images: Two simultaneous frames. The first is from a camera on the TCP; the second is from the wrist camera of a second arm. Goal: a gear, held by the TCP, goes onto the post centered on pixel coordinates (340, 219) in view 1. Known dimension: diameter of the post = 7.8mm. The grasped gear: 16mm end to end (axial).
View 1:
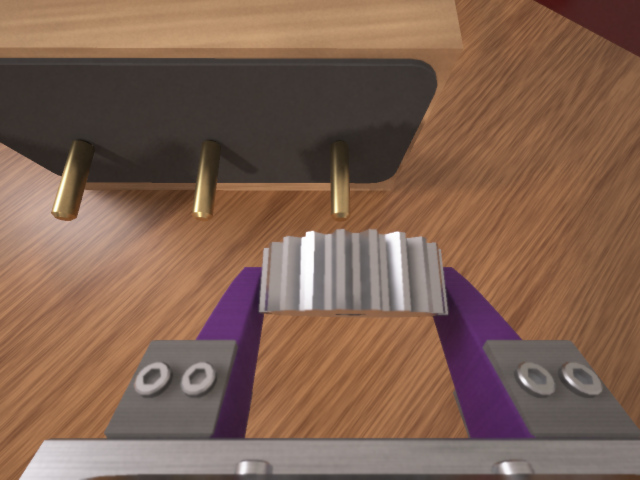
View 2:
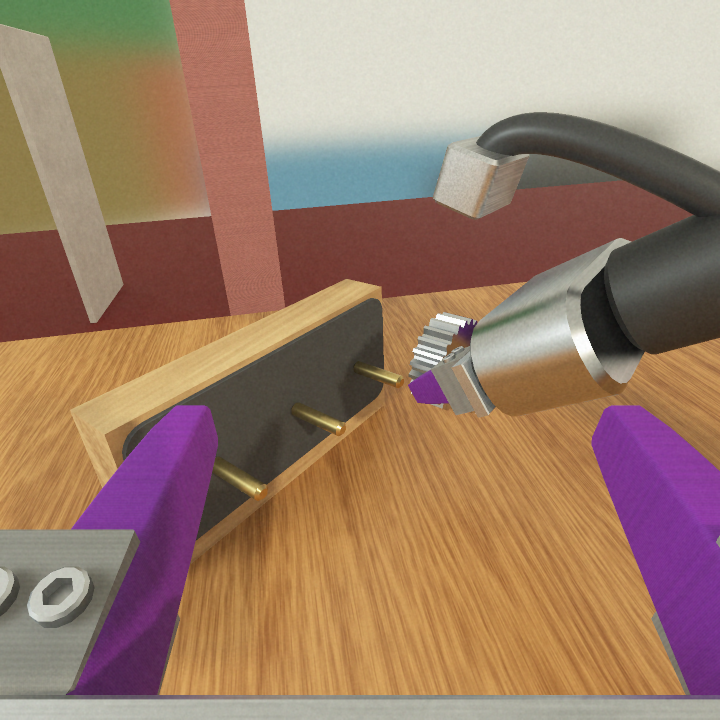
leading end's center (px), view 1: [349, 256]
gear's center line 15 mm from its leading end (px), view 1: [349, 309]
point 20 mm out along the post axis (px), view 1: [341, 270]
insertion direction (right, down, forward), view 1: [0.00, -0.96, 0.29]
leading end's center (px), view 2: [434, 357]
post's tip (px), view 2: [401, 382]
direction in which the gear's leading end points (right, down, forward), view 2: [-0.78, -0.27, 0.56]
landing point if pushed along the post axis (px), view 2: [402, 347]
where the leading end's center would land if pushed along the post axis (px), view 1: [347, 193]

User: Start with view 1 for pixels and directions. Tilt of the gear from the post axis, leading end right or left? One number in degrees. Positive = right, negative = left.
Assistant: +1

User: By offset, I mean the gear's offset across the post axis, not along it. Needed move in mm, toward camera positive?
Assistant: -23.1 mm

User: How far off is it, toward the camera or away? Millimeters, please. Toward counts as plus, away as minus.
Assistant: +23.1 mm

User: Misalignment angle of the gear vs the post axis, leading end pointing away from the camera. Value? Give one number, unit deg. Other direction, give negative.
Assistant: 0
